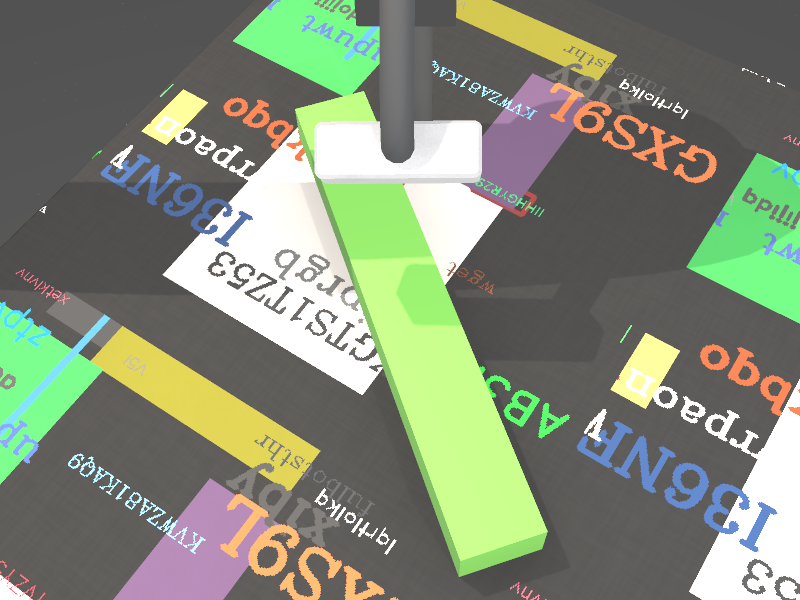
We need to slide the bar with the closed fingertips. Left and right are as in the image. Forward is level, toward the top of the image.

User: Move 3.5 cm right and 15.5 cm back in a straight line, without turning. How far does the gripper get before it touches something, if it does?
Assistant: About 6.1 cm
